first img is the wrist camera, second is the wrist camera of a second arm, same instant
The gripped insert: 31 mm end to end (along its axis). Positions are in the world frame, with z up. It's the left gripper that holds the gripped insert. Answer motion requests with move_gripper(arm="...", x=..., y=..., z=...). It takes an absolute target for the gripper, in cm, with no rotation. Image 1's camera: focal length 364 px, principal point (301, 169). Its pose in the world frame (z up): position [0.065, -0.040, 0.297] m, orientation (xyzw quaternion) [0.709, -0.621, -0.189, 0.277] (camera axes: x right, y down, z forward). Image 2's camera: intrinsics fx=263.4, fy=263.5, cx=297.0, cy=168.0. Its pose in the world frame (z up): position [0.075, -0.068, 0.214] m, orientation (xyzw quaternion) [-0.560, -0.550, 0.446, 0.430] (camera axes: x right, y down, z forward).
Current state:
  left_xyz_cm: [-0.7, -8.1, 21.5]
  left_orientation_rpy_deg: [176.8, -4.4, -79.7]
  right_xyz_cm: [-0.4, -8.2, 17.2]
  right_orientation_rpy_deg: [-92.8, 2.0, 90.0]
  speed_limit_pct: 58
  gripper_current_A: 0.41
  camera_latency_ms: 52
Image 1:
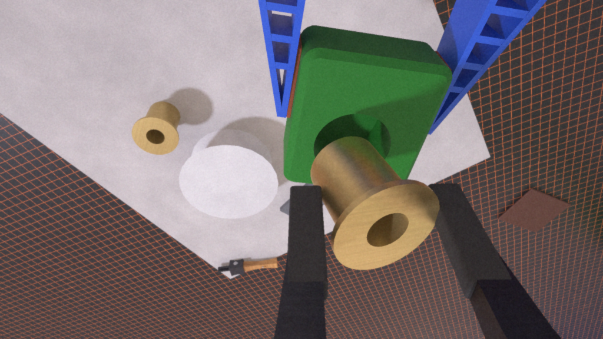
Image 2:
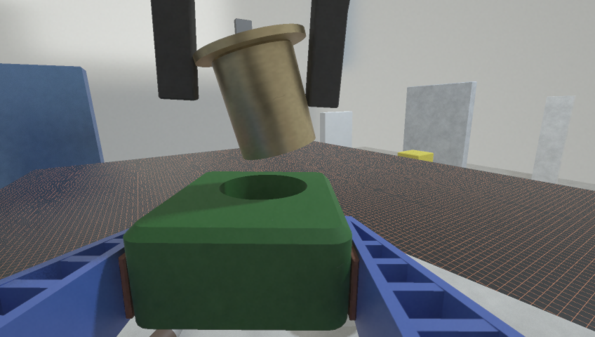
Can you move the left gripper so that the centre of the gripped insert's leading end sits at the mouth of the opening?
move_gripper(arm="left", x=-0.8, y=-8.7, z=20.2)
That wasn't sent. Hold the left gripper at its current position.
move_gripper(arm="left", x=-0.7, y=-8.1, z=21.5)
